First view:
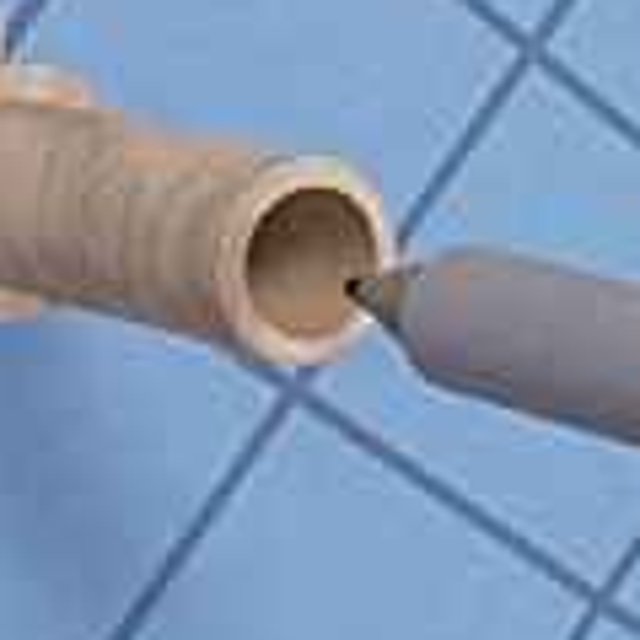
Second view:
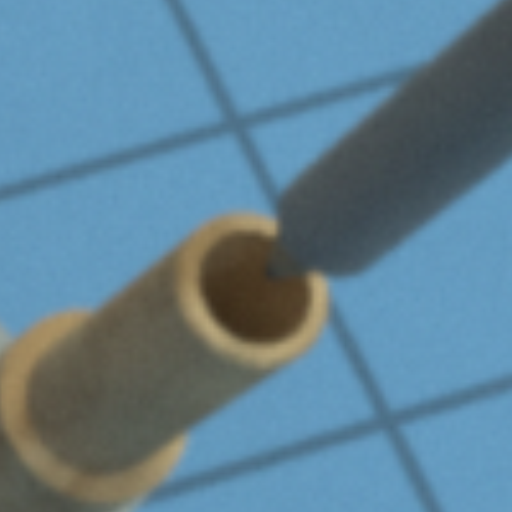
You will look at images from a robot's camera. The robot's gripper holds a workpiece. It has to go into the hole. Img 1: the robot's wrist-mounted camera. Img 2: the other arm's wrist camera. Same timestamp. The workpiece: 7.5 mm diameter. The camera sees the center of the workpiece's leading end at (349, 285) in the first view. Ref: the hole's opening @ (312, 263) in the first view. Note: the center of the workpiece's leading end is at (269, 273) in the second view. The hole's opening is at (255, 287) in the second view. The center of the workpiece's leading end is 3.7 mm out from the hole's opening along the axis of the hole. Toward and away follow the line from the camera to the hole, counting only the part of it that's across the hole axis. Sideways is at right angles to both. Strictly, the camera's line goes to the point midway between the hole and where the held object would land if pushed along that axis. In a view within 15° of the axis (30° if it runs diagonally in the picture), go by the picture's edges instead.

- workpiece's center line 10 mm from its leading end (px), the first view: (465, 317)
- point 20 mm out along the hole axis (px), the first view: (558, 321)
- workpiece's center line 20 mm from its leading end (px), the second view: (398, 168)
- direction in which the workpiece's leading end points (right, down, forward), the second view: [-0.18, 0.32, 0.93]
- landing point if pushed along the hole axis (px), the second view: (246, 290)
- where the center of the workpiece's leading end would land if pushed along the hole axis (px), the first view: (306, 275)

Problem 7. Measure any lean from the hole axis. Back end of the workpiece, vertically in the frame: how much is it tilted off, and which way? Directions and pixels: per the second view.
2°, up

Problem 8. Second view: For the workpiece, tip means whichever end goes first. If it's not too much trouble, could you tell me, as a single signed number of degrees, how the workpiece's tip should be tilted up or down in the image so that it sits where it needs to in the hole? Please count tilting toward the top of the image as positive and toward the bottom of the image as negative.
+2°

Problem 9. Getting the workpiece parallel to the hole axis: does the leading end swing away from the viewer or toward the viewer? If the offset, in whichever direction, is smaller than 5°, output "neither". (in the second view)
neither

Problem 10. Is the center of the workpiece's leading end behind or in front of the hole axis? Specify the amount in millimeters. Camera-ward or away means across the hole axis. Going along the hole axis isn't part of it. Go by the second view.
0.7 mm in front

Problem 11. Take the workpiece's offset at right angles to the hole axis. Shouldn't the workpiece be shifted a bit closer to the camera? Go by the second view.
No

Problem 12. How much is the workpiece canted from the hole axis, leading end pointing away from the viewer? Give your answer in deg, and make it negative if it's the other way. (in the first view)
2
